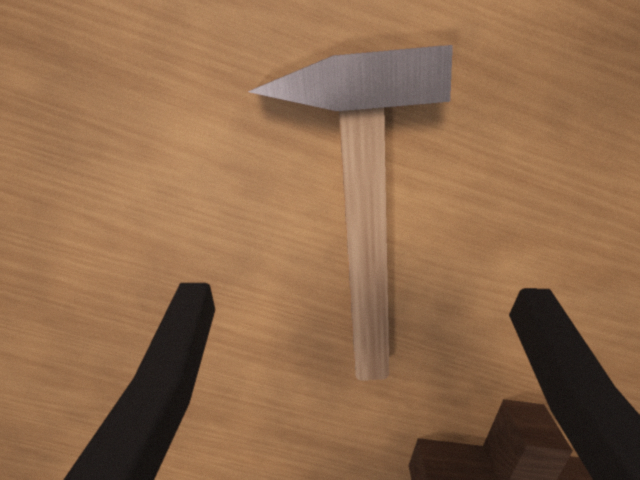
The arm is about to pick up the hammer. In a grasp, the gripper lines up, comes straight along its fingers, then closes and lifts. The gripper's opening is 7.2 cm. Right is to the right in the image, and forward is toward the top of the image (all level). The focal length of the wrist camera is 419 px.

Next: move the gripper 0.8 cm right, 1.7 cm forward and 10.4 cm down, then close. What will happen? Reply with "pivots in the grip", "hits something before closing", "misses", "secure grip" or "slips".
secure grip

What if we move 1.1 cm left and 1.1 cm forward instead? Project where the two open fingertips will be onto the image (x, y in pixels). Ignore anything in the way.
[159, 255] and [474, 261]

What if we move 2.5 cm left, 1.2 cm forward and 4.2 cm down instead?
[162, 194] and [387, 197]
